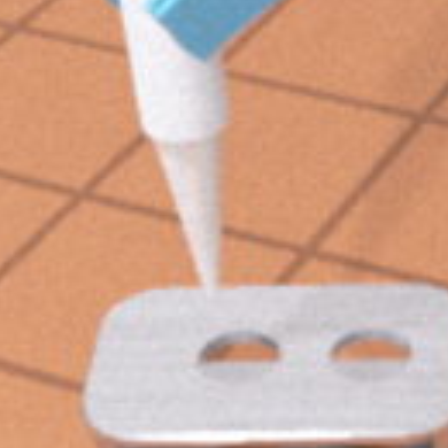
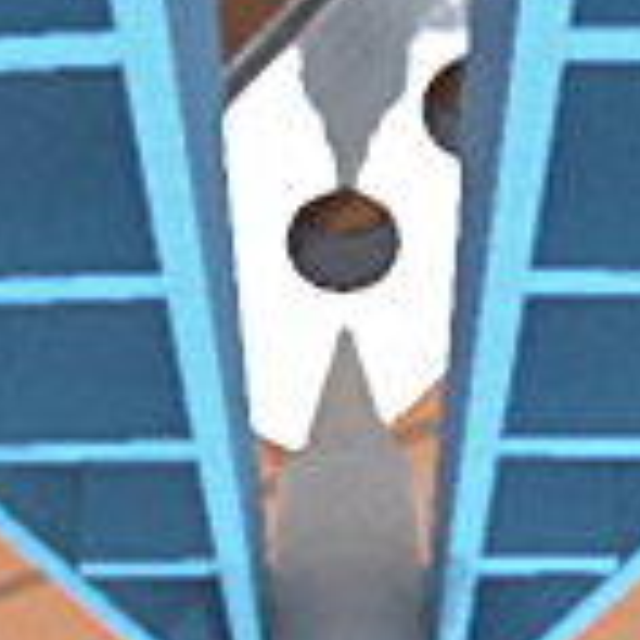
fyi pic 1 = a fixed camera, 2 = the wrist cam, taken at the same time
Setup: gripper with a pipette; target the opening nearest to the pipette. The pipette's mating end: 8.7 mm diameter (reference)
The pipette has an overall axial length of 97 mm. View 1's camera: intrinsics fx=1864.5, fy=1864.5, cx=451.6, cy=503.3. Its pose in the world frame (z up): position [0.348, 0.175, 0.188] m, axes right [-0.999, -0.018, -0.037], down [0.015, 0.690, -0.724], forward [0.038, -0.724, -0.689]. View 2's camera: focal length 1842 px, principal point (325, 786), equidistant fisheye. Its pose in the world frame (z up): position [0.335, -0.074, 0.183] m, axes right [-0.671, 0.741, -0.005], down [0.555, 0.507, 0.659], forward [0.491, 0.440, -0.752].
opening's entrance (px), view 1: (239, 357)
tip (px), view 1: (212, 291)
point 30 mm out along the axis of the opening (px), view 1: (211, 174)
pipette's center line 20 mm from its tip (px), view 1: (192, 163)
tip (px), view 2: (345, 329)
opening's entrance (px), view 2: (343, 242)
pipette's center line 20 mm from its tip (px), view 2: (347, 445)
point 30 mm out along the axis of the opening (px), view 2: (344, 398)
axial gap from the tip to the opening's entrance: 12.8 mm
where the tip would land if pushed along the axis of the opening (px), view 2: (344, 268)
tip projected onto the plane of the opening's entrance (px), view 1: (224, 366)
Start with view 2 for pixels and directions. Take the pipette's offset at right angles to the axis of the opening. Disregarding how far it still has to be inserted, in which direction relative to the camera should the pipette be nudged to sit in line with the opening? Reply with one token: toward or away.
toward
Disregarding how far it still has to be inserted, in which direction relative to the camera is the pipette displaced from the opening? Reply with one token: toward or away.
away
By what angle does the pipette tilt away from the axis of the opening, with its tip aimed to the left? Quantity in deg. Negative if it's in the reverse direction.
0
